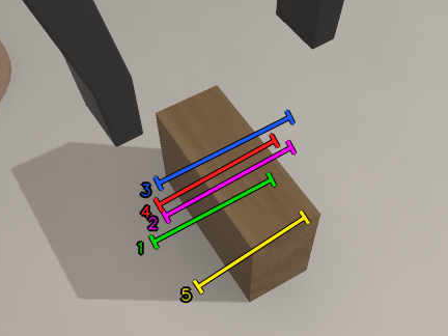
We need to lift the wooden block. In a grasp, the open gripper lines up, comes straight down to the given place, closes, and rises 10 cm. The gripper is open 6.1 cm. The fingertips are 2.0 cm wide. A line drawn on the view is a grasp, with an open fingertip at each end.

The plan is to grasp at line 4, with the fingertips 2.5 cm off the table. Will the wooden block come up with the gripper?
Yes
